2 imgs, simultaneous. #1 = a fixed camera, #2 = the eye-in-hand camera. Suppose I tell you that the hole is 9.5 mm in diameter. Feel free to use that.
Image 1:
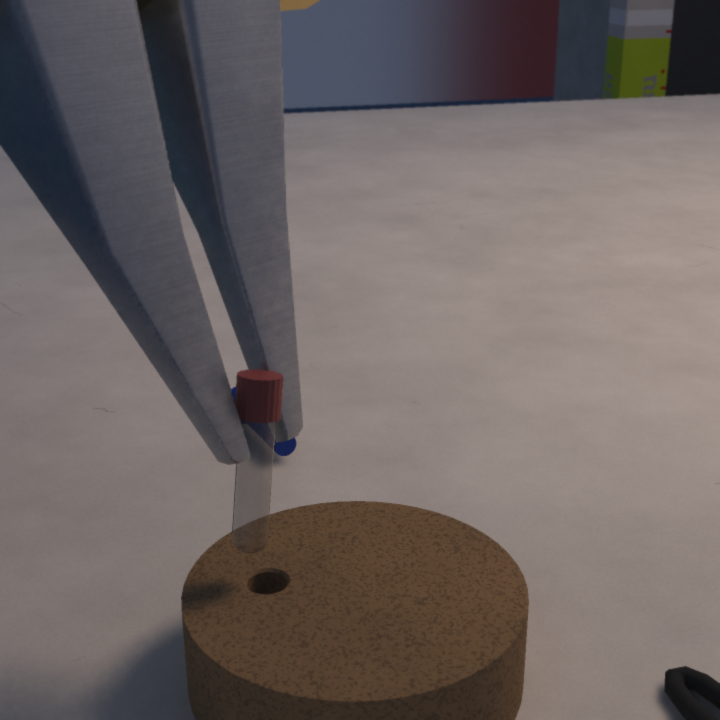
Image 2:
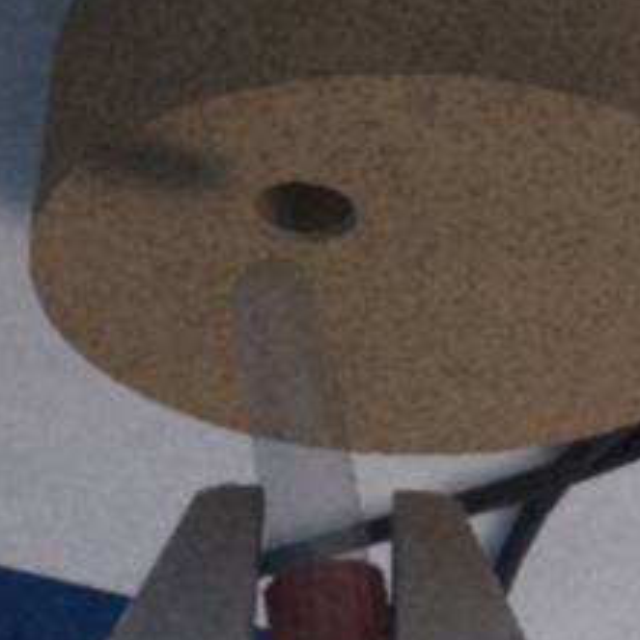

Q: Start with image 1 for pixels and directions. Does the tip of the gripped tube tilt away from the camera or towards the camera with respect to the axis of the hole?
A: Towards

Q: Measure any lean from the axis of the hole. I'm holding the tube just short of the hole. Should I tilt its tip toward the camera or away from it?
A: Away from the camera.

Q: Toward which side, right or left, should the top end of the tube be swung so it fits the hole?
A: left

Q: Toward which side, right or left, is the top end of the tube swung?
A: right

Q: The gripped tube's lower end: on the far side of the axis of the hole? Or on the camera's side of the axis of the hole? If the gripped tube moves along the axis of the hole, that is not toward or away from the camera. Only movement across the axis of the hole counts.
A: Far side

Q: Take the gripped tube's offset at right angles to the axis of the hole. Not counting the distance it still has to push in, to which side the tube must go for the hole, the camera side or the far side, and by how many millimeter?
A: To the camera side, 1 mm.
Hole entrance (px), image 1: [267, 580]
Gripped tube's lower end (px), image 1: [248, 551]
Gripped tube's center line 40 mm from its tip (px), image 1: [259, 383]
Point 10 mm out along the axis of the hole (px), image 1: [265, 543]
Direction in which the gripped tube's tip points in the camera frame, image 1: [-0.08, 0.97, 0.21]
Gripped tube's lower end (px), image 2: [271, 265]
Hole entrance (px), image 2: [301, 213]
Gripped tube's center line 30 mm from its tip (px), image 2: [319, 558]
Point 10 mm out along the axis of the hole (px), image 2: [297, 303]
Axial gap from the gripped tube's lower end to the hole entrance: 8 mm
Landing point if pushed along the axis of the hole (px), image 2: [275, 194]
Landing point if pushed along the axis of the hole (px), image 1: [250, 580]
